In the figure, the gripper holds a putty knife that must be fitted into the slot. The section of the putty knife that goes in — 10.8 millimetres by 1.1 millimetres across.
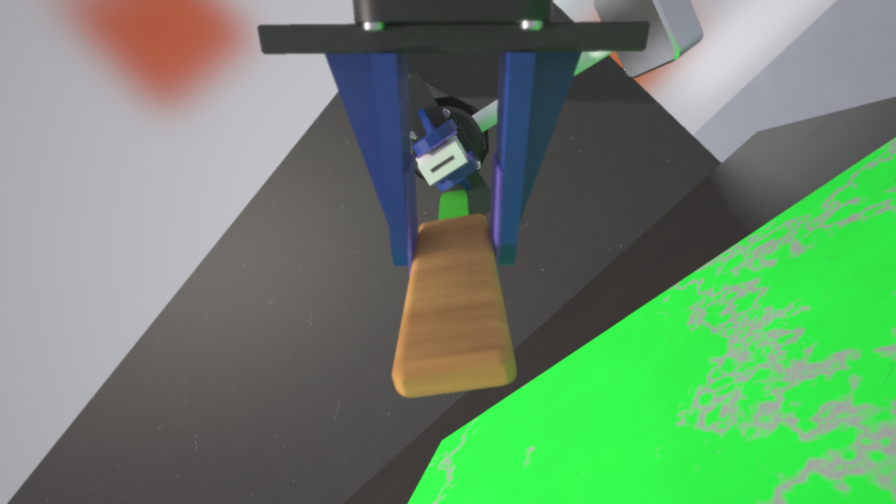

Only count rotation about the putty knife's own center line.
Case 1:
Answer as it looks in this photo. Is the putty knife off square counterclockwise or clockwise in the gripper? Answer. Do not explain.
counterclockwise
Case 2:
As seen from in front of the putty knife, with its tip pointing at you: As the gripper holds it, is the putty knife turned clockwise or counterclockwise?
clockwise
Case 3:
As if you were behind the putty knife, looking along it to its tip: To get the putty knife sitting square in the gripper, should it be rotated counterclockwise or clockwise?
clockwise
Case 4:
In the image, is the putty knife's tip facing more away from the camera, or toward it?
away
